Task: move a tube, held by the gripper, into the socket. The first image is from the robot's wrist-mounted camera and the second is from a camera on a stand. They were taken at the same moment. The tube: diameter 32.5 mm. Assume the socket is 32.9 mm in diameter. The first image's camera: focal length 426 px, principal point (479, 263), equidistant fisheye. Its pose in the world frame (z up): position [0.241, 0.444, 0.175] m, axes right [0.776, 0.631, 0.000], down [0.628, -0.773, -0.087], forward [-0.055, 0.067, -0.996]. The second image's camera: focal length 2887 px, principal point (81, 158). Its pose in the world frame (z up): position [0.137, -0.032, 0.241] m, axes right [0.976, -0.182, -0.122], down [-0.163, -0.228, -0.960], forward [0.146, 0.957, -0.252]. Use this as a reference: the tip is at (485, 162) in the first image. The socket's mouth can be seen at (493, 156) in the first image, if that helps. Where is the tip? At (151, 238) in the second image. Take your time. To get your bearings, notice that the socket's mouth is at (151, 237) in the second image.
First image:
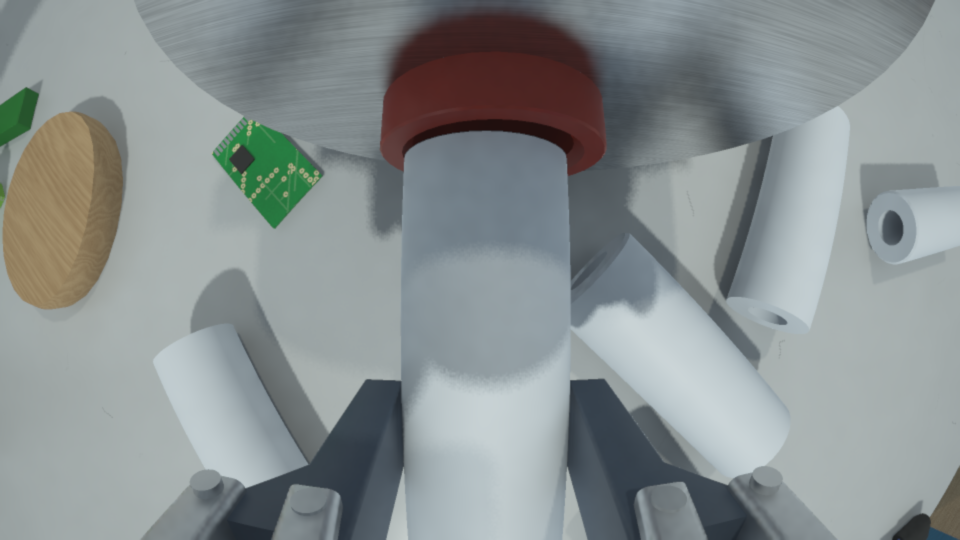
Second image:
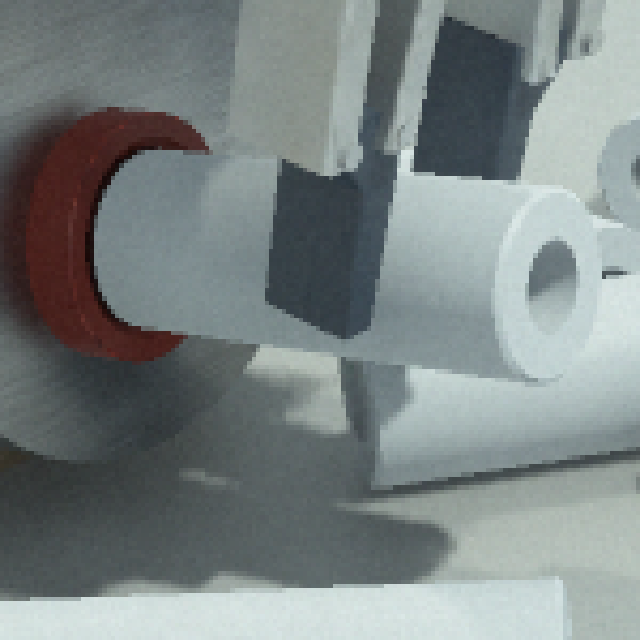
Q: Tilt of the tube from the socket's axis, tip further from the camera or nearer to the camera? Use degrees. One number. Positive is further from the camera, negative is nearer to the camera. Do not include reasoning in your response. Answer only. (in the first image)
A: 0
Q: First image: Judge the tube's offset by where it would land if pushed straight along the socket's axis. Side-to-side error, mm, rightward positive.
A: -1.6 mm
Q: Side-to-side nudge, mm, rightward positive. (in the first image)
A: 1.6 mm
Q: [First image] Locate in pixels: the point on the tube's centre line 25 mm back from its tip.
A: (485, 286)
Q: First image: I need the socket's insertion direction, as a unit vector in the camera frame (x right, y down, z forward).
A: [0.00, -1.00, 0.09]
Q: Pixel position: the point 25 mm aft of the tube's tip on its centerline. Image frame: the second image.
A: (260, 251)
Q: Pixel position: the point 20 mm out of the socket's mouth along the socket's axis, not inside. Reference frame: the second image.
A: (237, 247)
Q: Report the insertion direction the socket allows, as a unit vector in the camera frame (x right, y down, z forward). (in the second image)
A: [-0.76, -0.07, 0.65]
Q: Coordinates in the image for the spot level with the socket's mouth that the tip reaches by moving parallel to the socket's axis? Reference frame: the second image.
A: (145, 237)
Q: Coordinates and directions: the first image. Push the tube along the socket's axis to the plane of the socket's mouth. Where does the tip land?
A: (485, 155)
